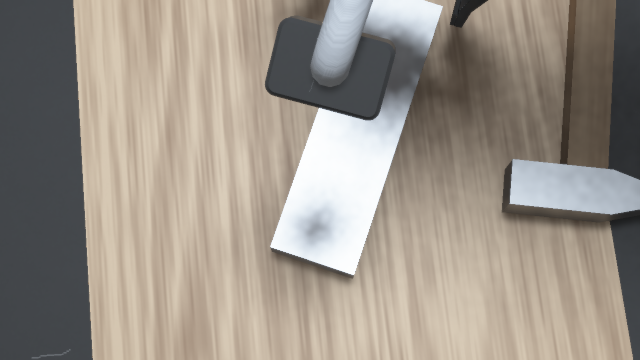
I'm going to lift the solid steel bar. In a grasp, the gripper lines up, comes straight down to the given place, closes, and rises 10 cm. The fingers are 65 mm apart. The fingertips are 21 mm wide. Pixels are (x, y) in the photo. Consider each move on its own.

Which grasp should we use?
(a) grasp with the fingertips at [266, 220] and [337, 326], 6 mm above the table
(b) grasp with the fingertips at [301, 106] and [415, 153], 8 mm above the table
(b)
